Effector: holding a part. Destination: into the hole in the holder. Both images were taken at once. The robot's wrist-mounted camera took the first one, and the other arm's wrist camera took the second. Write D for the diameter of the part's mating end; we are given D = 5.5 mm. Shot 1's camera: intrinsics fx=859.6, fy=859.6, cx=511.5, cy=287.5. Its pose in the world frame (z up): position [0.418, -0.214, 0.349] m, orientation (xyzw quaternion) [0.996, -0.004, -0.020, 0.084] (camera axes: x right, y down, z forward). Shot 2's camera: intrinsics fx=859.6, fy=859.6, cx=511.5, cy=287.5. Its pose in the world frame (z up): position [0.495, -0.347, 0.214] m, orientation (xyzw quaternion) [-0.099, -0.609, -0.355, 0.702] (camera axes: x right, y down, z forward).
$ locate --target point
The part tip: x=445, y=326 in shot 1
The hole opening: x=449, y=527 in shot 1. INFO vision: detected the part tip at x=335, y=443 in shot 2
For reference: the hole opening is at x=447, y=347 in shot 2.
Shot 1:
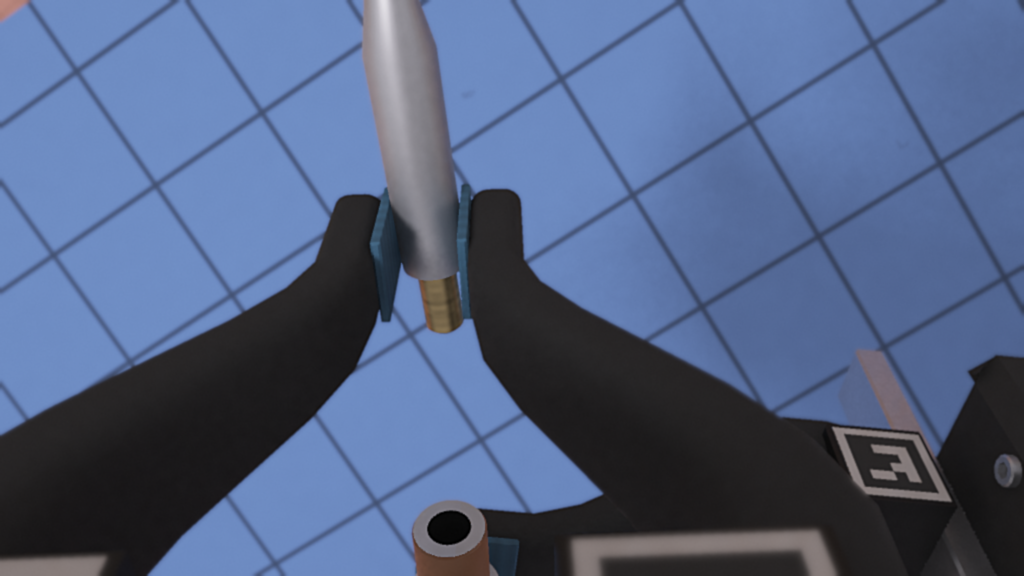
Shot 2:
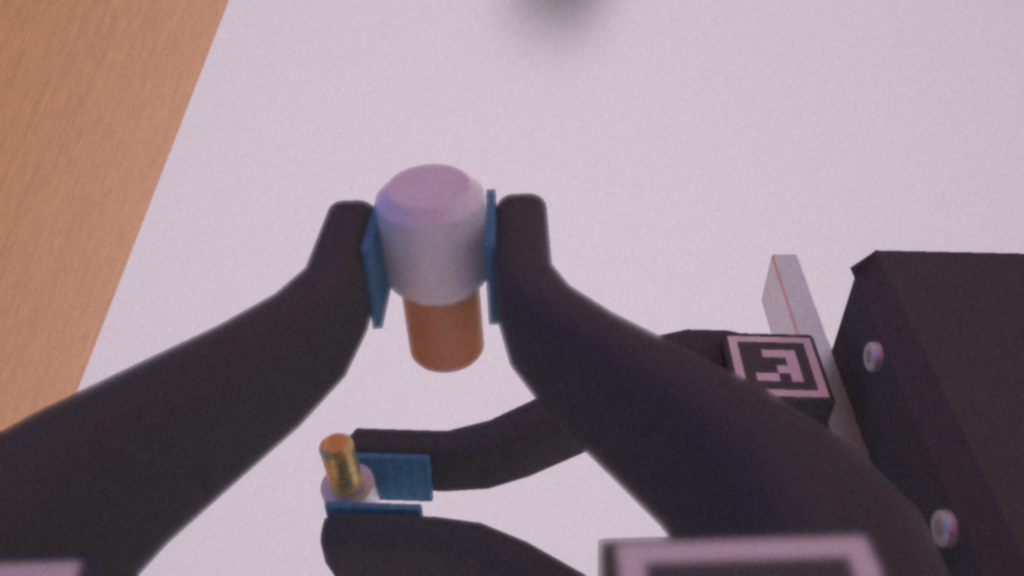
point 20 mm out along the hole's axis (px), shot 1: x=438, y=421
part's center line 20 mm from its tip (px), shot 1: x=425, y=204
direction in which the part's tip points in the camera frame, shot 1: [0.09, 0.82, 0.56]
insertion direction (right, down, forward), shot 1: [0.03, 0.83, 0.56]
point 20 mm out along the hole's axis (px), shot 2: x=458, y=442
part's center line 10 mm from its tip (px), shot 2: x=346, y=480
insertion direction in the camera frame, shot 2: [-0.04, -0.78, -0.62]
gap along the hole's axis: 20.3 mm
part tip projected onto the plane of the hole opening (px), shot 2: x=311, y=348
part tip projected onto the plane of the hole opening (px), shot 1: x=454, y=429

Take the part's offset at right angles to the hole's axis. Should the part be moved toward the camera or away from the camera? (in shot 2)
toward the camera

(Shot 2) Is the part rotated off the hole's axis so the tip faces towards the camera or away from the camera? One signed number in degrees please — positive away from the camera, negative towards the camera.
-4

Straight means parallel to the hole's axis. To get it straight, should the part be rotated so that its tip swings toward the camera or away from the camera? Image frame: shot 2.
Away from the camera

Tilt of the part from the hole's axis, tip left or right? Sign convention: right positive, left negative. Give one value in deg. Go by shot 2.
-1

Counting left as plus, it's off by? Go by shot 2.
18.8 mm

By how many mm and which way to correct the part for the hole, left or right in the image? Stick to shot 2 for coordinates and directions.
18.8 mm right

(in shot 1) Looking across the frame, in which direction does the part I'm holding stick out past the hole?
To the right.

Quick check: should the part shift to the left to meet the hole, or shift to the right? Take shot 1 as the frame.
It should shift to the left.
